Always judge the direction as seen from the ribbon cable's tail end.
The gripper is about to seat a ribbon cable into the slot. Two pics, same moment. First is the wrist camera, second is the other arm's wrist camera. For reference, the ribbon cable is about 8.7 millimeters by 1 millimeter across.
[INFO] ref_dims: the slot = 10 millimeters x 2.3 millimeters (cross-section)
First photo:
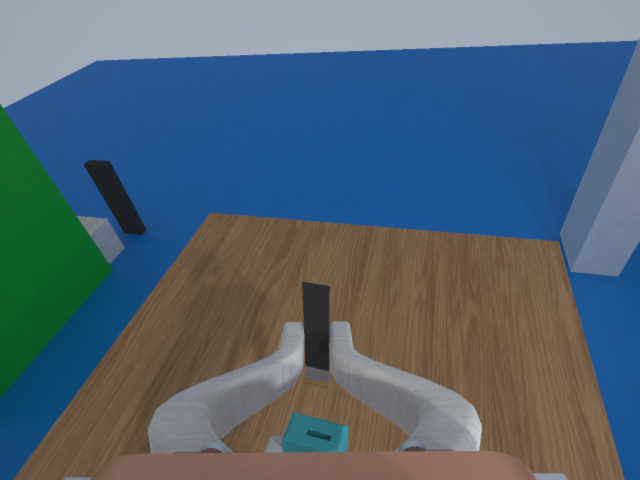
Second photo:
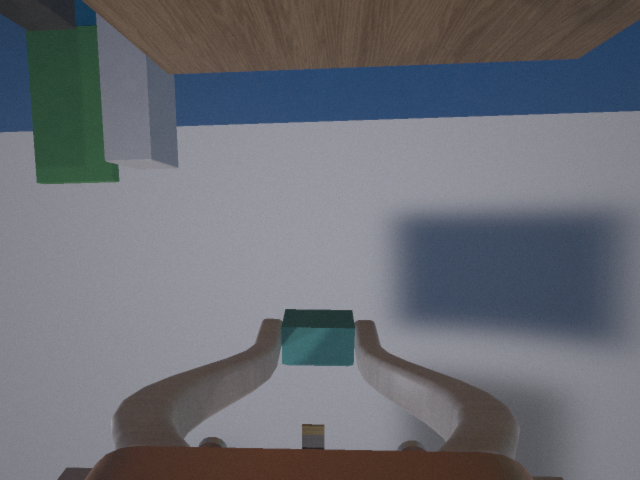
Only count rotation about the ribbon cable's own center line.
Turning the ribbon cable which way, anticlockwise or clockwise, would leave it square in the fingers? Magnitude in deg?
Anticlockwise, 16°
